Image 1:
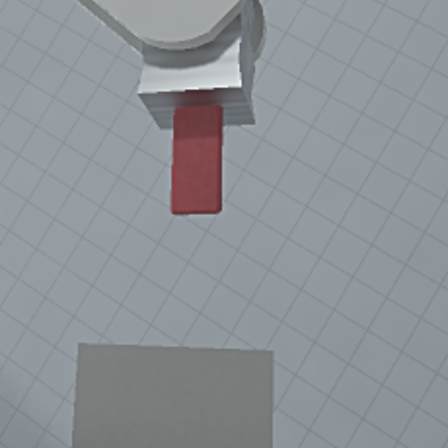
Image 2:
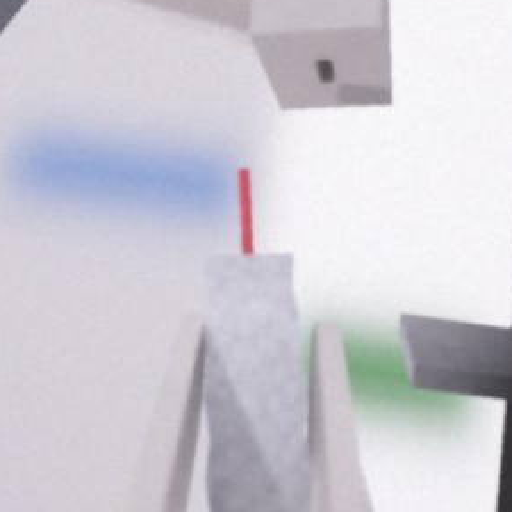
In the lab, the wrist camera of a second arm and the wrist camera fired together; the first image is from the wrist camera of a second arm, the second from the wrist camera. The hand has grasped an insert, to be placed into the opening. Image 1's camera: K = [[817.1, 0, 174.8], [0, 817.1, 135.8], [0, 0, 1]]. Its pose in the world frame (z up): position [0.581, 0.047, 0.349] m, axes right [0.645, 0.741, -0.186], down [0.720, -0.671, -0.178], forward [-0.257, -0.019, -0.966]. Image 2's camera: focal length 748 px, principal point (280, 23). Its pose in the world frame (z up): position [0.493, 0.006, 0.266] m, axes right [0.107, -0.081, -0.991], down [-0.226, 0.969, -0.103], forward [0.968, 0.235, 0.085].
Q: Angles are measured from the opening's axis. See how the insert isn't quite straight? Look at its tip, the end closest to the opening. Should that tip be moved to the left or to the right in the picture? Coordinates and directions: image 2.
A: Right
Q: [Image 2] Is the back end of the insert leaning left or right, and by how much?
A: Right, 7°
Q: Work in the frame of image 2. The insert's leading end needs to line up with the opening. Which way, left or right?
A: right
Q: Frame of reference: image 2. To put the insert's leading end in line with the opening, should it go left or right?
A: right
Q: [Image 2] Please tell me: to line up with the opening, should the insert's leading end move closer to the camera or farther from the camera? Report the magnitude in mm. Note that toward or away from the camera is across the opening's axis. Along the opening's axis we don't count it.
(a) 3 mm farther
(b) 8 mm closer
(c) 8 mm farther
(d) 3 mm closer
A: d
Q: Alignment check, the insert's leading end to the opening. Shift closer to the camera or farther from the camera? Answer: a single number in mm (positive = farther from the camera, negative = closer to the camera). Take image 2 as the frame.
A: -3
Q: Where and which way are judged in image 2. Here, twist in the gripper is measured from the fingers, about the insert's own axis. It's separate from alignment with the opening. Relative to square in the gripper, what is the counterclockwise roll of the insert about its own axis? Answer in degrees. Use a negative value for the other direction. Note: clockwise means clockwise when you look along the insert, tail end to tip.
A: 0
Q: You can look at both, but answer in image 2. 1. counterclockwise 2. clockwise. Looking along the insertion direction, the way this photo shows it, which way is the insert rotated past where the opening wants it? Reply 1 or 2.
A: 2
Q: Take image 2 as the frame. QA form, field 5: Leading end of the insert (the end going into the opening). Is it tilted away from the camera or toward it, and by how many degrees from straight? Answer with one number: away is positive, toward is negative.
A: 2°
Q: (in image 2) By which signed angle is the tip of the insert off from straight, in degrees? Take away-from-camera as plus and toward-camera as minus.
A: +2°
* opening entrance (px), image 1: (175, 346)
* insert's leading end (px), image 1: (195, 212)
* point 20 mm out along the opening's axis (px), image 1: (182, 148)
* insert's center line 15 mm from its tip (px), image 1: (199, 65)
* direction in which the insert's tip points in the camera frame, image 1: [-0.03, 0.93, -0.38]
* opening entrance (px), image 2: (326, 72)
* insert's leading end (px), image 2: (243, 176)
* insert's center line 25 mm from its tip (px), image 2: (256, 435)
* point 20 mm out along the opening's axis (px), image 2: (322, 246)
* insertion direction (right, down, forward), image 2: [0.06, -0.83, 0.56]
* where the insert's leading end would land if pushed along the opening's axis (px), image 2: (252, 82)
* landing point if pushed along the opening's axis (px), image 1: (191, 347)
